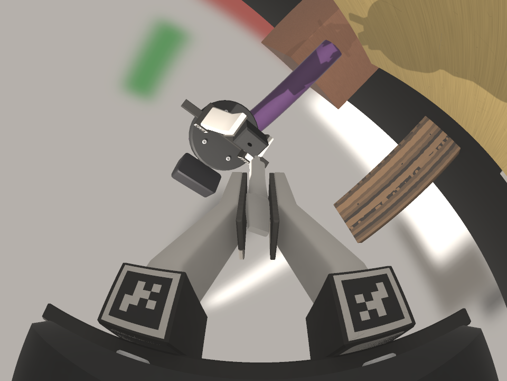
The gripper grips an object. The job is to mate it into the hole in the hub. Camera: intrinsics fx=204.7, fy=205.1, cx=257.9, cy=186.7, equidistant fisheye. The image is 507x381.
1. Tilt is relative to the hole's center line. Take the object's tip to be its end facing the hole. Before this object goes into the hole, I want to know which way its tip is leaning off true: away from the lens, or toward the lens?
Away from the lens

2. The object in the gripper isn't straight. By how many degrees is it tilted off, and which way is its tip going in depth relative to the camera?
10°, tip away from the camera

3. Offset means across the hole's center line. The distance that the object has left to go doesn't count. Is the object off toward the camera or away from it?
toward

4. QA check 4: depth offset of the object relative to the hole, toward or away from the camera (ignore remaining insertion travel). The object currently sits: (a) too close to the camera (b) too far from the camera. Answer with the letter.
a

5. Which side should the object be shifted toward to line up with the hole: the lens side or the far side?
the far side

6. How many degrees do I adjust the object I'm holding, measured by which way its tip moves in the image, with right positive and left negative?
-4°

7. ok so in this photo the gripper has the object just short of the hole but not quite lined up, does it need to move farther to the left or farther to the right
farther to the left
